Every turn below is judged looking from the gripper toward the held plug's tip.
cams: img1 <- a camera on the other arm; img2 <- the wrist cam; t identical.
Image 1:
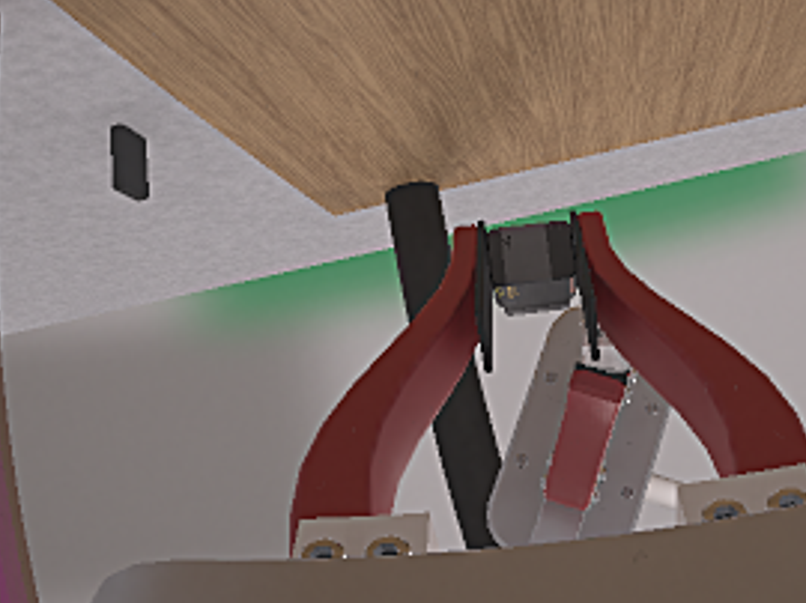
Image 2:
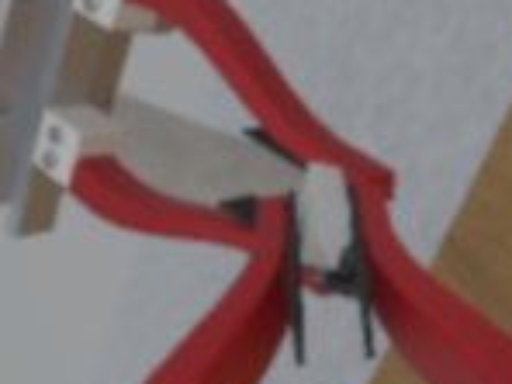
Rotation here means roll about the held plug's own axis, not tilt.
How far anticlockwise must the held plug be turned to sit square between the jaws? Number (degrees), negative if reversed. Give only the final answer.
+19
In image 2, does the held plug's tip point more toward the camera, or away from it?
away
